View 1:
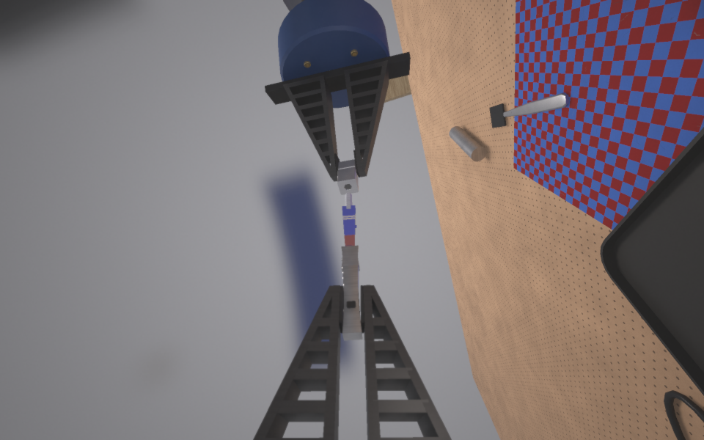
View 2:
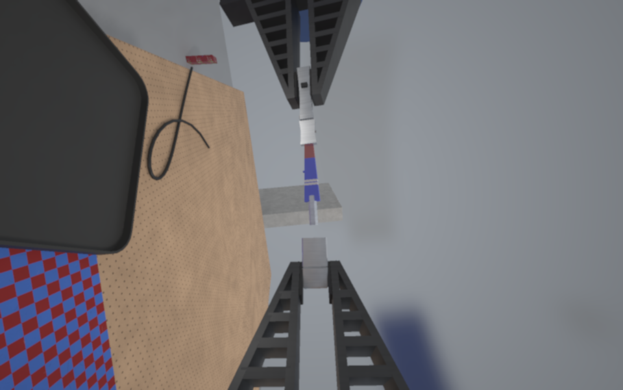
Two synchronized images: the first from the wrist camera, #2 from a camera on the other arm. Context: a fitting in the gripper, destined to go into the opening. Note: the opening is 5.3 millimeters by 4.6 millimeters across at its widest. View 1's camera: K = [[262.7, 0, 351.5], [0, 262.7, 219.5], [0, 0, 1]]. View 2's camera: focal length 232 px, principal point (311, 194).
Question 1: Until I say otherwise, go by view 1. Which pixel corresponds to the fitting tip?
(348, 194)

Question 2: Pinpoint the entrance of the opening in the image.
(348, 187)

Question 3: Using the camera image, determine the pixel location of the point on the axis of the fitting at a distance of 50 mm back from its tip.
(350, 254)

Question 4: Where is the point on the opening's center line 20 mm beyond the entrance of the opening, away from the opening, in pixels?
(347, 207)

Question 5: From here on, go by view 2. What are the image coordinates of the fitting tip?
(313, 225)

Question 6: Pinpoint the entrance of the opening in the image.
(314, 237)

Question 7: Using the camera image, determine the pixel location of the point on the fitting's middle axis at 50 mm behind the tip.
(308, 136)

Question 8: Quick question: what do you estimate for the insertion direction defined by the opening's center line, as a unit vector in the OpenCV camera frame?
[0.03, 0.98, -0.20]

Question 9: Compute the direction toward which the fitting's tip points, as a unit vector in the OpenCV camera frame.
[0.06, 0.98, -0.18]

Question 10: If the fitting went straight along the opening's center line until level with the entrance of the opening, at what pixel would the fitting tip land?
(314, 237)

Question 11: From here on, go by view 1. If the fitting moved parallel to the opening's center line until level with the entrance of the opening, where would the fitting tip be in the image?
(348, 188)

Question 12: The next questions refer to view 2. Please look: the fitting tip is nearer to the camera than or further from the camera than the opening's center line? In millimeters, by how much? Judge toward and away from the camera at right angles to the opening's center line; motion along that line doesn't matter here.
further, 1.1 mm

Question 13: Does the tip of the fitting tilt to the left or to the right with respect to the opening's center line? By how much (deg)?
right, 1.9°

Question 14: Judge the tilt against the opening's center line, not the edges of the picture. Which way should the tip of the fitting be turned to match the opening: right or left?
Left

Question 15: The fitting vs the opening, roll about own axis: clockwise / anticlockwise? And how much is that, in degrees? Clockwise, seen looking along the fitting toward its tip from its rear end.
Unclear from this view: somewhere between 43.0° clockwise and 0.0°. A closer look or another angle would help.

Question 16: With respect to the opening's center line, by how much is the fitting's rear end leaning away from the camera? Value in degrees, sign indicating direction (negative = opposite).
-1.2

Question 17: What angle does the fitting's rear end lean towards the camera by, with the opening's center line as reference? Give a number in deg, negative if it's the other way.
+1.2
